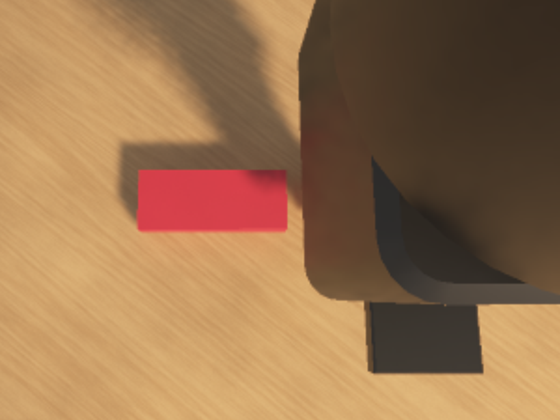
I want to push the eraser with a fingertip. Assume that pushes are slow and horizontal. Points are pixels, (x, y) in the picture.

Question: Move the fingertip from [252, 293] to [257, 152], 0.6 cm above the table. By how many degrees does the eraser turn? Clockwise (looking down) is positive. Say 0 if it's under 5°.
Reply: -56

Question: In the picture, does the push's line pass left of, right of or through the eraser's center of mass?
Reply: Right of it

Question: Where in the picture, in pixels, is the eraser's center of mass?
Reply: [212, 201]

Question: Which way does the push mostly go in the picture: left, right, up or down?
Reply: up
